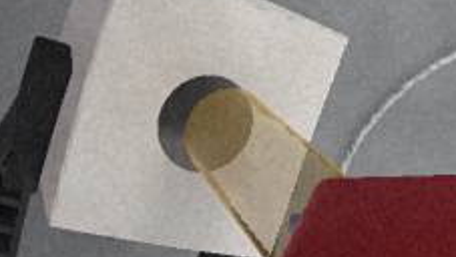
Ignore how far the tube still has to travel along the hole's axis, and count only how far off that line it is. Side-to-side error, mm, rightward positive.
2.9 mm
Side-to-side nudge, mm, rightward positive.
-2.9 mm
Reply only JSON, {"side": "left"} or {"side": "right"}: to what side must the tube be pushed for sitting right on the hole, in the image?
{"side": "left"}
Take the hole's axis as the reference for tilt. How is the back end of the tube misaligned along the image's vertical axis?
Tilted down
